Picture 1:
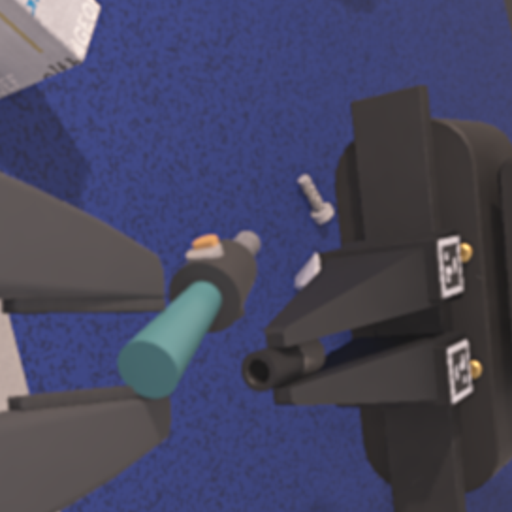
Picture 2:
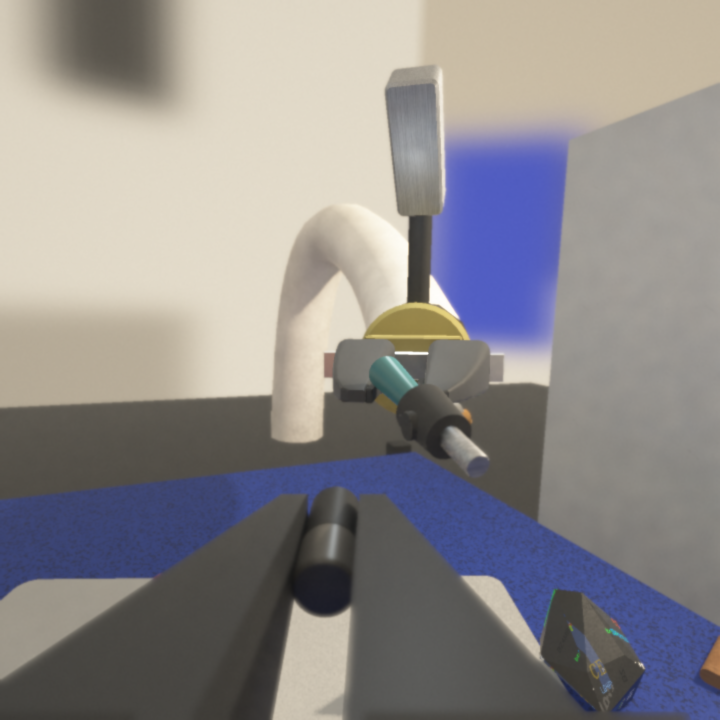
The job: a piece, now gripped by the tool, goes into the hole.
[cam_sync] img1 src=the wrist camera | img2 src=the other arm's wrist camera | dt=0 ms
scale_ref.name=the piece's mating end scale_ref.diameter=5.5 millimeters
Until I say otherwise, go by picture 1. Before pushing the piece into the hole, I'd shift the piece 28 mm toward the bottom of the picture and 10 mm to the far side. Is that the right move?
No. Tilt the piece's rear end 20 deg toward the top of the picture and 8 deg to the far side, pivoting on its tip. Then make that move, and guide it straight in.
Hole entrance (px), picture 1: (258, 371)
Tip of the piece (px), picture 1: (248, 243)
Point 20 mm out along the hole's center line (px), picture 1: (207, 390)
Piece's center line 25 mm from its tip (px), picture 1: (208, 293)
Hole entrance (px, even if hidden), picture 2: (335, 509)
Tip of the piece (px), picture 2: (478, 466)
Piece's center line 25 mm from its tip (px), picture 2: (425, 413)
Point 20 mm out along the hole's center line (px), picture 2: (341, 469)
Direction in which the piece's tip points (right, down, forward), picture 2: [0.32, 0.34, -0.88]
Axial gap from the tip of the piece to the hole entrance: 7 mm
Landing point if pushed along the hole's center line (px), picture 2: (486, 480)
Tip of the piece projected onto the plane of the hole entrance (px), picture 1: (264, 240)
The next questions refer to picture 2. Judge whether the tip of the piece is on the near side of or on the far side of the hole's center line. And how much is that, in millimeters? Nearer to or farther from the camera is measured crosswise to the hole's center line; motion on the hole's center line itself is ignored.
0 mm
